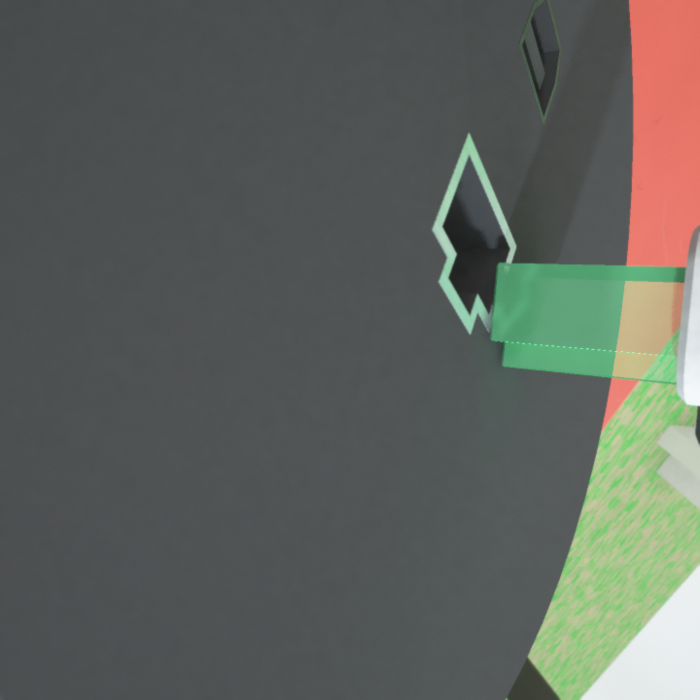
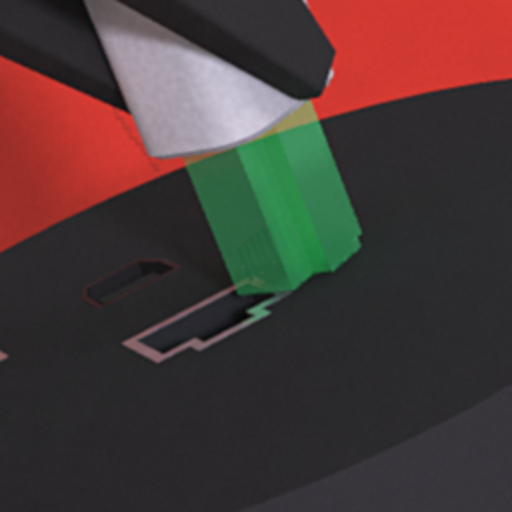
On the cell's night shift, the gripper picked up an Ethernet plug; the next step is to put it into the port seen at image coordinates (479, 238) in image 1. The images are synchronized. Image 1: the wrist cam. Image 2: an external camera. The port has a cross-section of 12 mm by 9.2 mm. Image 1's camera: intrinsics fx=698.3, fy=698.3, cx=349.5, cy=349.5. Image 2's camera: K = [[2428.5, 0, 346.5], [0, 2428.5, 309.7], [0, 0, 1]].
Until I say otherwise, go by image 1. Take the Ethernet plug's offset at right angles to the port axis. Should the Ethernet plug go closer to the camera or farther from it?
Closer
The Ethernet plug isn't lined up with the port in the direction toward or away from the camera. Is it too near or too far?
Too far
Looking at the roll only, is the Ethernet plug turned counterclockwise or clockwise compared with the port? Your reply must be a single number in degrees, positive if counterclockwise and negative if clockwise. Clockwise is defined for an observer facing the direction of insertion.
28.4
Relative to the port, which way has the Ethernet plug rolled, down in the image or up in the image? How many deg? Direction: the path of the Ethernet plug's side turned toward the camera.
Down, 28.4°
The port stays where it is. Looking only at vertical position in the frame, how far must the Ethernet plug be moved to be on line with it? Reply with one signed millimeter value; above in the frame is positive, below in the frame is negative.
+5.7 mm
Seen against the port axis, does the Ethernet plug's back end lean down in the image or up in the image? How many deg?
Up, 0.7°
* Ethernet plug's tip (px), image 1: (515, 306)
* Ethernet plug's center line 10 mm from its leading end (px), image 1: (630, 313)
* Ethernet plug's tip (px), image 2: (301, 265)
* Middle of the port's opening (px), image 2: (206, 318)
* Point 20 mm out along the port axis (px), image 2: (125, 119)
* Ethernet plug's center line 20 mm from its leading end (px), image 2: (223, 68)
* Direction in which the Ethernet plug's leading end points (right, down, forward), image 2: [0.35, 0.88, 0.32]
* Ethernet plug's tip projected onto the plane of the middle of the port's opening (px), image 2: (302, 267)
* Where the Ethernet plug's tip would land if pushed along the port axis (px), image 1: (513, 306)
